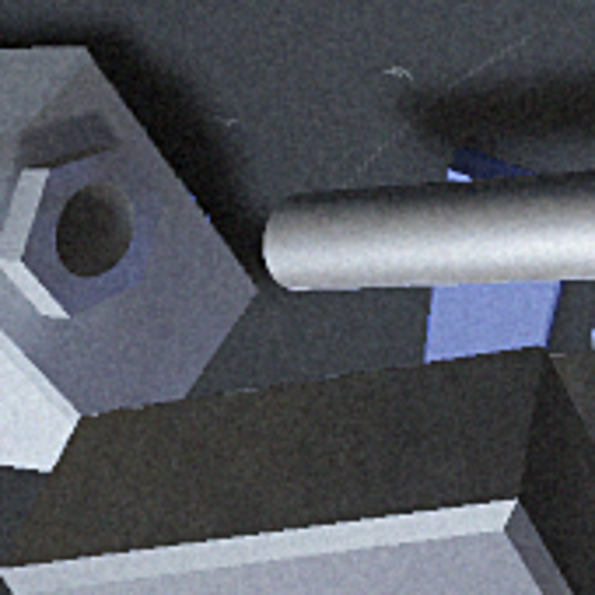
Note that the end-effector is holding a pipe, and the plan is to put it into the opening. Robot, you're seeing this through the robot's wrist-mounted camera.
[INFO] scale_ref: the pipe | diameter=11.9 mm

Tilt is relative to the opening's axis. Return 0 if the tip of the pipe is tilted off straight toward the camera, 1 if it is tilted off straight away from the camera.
1
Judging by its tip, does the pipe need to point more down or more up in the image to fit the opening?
up
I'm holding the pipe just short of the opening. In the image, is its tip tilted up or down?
Down
